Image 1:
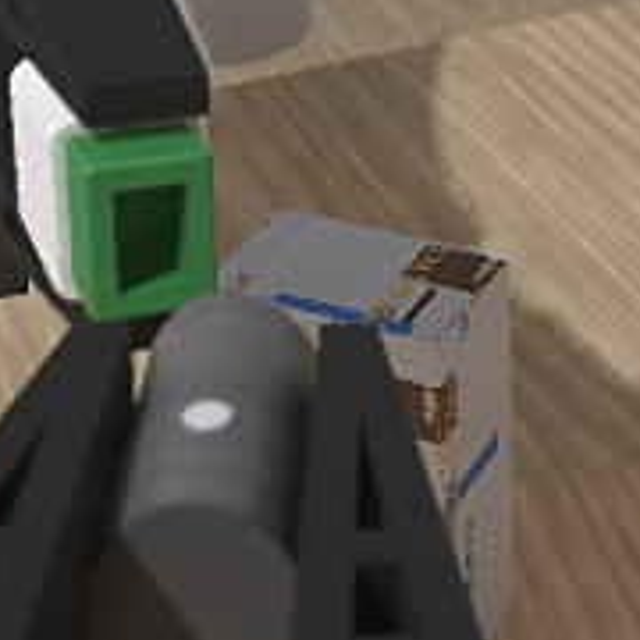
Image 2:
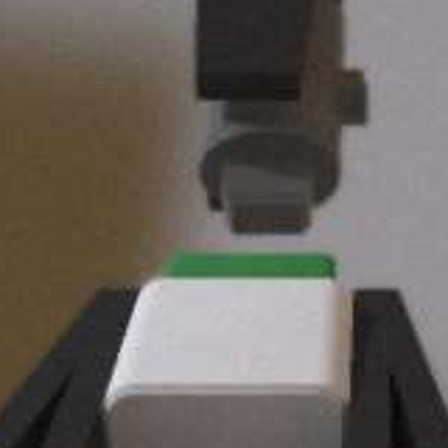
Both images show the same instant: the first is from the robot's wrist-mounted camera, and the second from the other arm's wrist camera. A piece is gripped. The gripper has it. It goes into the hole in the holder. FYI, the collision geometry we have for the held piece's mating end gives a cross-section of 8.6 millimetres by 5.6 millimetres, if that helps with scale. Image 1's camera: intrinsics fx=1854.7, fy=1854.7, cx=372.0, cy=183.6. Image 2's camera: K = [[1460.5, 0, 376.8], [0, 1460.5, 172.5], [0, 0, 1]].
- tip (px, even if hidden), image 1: (241, 344)
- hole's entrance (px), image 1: (152, 239)
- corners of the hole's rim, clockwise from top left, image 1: (112, 191), (187, 182), (191, 285), (117, 296)
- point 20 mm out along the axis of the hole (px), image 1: (220, 349)
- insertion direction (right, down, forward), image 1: [-0.34, -0.36, 0.87]
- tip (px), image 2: (265, 220)
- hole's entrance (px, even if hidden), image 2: (255, 309)
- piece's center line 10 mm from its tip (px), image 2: (271, 150)
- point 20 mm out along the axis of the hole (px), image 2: (271, 211)
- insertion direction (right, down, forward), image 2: [0.00, 0.38, -0.92]
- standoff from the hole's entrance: 20.9 mm
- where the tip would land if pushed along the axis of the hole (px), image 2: (248, 323)
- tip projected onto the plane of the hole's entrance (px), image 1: (168, 230)
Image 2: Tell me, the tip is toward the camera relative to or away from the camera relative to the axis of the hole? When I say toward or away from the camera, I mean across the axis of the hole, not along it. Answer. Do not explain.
away
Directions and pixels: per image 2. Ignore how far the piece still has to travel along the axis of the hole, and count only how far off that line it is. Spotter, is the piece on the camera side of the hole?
No
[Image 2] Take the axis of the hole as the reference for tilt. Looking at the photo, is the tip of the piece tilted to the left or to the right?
To the right.
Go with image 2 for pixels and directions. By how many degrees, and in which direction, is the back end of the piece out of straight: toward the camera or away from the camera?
20.3°, toward the camera
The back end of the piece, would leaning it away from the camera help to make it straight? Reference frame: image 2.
Yes
